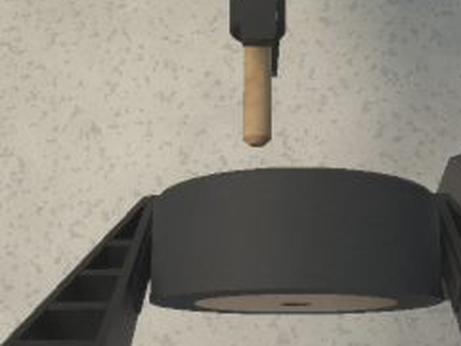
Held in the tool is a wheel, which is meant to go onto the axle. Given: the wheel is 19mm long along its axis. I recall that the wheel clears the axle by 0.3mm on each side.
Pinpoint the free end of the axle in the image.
(257, 145)
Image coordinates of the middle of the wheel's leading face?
(294, 204)
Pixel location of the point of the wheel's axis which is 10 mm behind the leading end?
(295, 255)
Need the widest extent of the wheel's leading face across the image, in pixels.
283
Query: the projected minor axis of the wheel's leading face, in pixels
64
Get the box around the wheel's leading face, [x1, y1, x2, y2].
[154, 165, 437, 230]
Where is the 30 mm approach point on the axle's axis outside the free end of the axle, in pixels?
(256, 296)
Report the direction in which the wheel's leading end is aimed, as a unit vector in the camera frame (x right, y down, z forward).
[0.00, -0.97, 0.25]
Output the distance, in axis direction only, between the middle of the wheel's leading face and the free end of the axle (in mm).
12.3
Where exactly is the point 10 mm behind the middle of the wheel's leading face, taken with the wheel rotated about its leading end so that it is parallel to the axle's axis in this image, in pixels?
(295, 255)
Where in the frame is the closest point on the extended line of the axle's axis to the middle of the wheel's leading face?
(256, 205)
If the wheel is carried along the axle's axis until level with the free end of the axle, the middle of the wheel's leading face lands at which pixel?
(294, 143)
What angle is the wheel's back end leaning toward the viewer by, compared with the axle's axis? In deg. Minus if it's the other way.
0
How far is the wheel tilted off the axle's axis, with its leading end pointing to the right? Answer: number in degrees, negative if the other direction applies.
0
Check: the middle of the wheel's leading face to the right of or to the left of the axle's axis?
right
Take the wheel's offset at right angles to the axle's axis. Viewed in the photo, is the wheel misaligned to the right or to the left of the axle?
Right
